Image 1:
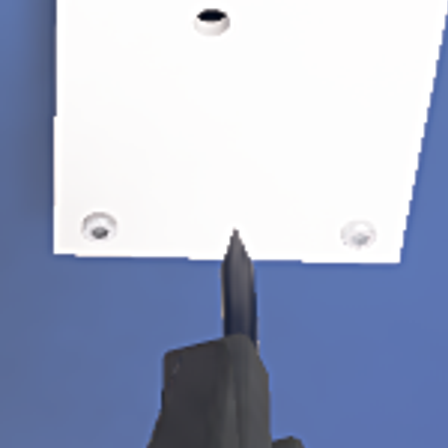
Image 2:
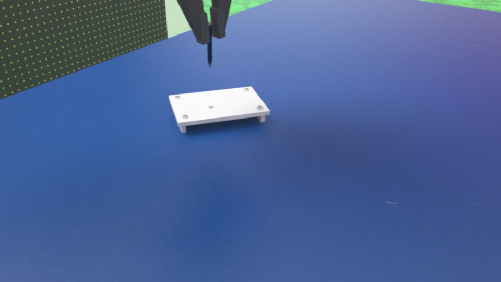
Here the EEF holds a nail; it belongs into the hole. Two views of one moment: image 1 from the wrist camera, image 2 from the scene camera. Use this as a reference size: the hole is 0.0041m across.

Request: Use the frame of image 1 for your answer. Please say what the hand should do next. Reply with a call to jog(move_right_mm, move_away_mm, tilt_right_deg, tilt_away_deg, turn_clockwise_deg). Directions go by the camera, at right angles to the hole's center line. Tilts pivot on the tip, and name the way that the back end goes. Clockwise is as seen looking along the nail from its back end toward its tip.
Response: jog(-1.1, -0.1, 1, -1, 0)

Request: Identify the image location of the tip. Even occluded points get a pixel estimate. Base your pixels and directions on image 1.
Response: (235, 229)

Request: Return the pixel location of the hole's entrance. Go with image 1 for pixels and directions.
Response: (212, 26)

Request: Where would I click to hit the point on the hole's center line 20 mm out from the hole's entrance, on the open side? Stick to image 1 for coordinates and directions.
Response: (219, 161)

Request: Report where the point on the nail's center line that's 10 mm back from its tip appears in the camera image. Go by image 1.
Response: (239, 316)

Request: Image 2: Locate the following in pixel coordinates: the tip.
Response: (209, 67)

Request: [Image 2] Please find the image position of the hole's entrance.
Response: (211, 106)

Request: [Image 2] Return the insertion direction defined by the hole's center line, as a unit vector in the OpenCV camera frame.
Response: [-0.03, 0.85, 0.52]

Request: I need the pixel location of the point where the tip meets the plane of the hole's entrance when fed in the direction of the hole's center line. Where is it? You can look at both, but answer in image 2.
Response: (210, 105)

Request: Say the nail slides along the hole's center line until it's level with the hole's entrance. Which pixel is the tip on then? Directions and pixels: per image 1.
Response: (222, 26)
